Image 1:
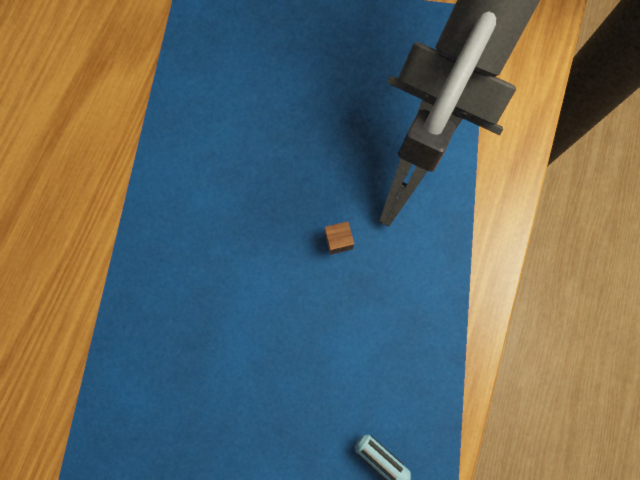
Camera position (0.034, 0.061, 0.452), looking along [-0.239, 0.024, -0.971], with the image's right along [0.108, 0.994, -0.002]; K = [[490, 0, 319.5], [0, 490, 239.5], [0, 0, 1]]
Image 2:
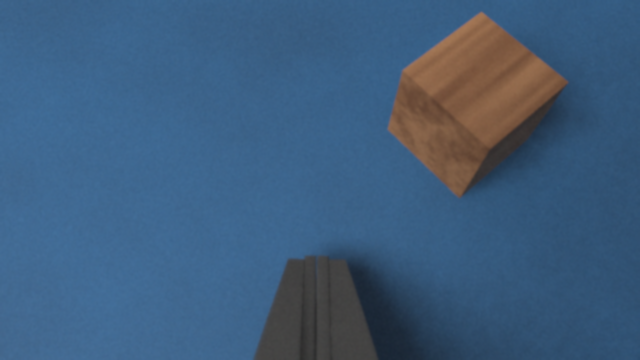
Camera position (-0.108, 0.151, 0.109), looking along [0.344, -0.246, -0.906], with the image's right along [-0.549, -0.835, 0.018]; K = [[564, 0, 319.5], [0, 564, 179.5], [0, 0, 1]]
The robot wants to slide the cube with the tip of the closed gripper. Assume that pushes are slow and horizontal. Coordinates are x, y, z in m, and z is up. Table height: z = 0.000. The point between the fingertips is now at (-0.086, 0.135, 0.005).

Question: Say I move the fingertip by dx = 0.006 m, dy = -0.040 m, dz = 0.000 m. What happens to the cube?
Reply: It slides, and turns counterclockwise by about 25° (seen from above).

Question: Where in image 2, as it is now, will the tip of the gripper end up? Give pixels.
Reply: (464, 155)

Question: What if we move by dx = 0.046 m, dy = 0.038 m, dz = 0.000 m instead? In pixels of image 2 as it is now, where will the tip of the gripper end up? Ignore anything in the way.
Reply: (30, 191)

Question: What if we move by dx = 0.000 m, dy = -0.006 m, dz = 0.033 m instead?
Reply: (353, 197)
